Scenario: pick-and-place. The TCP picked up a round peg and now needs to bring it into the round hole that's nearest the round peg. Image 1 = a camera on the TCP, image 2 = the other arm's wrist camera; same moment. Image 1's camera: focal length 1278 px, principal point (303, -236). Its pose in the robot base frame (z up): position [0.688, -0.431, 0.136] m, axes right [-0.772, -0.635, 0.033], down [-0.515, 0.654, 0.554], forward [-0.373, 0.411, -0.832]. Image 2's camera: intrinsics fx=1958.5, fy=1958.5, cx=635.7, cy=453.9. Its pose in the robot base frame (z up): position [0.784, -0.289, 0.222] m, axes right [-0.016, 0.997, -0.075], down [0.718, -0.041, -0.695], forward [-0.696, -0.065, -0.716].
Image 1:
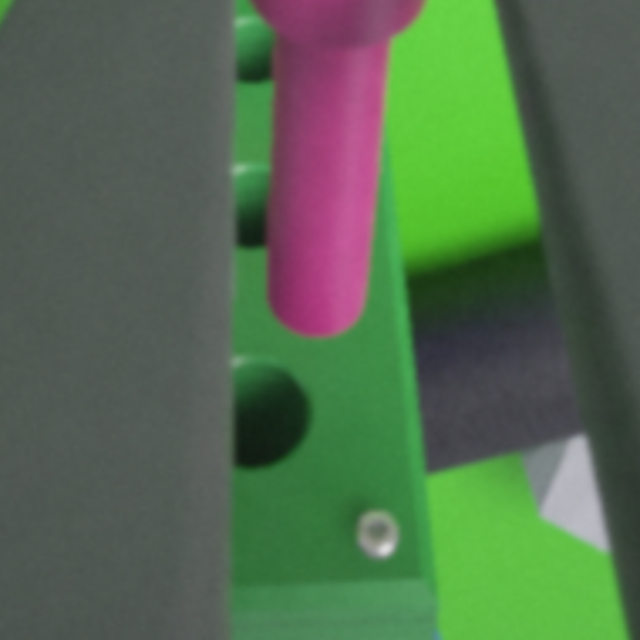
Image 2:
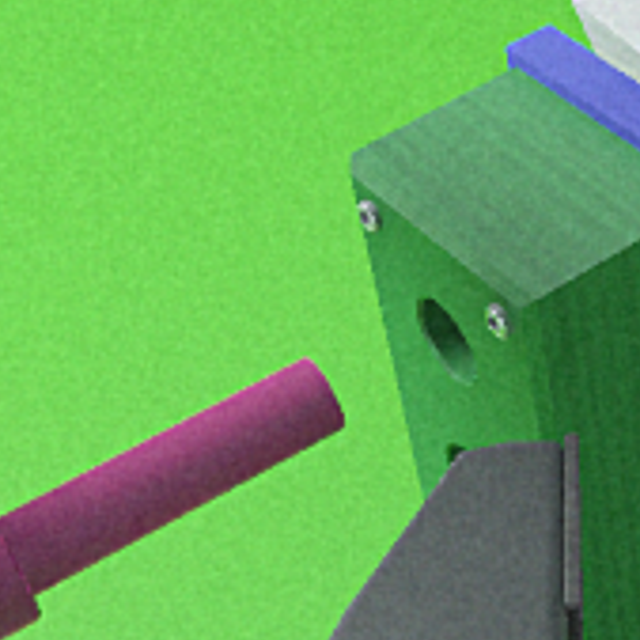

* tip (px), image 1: (315, 291)
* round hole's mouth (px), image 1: (253, 410)
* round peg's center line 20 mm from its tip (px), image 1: (324, 160)
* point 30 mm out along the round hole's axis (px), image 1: (242, 231)
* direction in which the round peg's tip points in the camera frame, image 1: [-0.04, 0.83, 0.55]
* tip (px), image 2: (323, 393)
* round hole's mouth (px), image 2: (445, 341)
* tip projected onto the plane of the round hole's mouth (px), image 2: (419, 338)
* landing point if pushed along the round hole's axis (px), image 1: (316, 372)
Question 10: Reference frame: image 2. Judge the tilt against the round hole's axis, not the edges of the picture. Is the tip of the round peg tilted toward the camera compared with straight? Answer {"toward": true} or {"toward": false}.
{"toward": true}
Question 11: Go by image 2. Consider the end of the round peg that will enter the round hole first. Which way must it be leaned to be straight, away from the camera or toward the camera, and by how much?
Away from the camera, 2.2°
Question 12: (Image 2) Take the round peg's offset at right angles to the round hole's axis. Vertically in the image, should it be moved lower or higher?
Lower
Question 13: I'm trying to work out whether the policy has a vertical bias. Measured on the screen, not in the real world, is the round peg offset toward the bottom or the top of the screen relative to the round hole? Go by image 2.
Top
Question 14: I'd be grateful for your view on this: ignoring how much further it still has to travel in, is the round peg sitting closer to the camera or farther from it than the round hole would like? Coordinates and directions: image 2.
farther
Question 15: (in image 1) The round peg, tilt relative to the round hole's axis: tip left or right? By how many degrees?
3.0° left
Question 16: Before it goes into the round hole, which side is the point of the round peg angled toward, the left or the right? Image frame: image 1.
It's angled toward the left.
